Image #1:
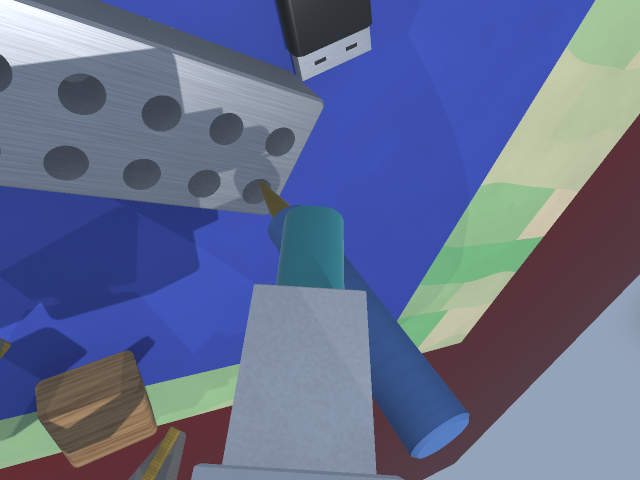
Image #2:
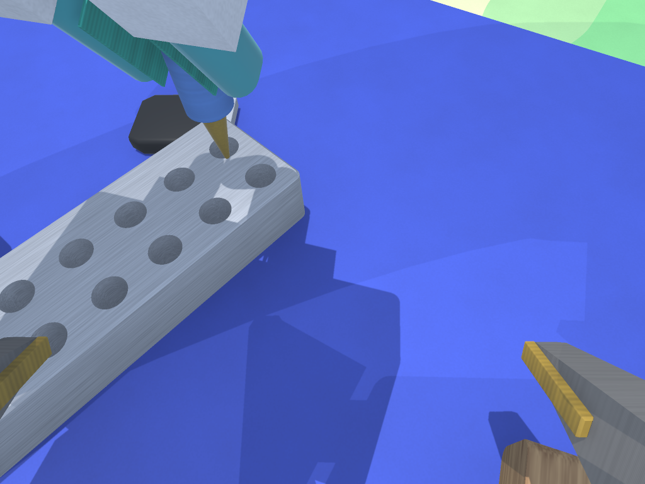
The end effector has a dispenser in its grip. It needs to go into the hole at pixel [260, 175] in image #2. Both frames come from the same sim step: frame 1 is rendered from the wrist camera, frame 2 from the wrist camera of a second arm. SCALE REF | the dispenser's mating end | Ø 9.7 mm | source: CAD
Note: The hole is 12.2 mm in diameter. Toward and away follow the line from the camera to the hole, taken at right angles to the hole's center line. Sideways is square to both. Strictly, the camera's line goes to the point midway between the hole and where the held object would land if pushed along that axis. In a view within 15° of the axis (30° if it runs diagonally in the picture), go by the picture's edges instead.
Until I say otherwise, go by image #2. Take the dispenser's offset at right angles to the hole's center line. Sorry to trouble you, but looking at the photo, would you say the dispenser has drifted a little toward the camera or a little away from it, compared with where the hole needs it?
away
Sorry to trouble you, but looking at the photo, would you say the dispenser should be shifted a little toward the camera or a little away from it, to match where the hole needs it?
toward
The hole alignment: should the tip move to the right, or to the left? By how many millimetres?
10 mm right
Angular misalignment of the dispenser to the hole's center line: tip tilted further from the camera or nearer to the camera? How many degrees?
0°
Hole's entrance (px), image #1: (256, 191)
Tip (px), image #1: (261, 184)
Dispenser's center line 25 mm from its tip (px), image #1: (291, 226)
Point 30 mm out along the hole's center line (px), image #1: (290, 239)
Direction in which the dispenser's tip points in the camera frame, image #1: [-0.46, -0.62, 0.63]
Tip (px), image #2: (227, 156)
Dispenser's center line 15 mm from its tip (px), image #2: (216, 126)
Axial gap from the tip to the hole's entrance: 9 mm
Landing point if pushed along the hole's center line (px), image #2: (232, 173)
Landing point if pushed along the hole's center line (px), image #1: (251, 170)
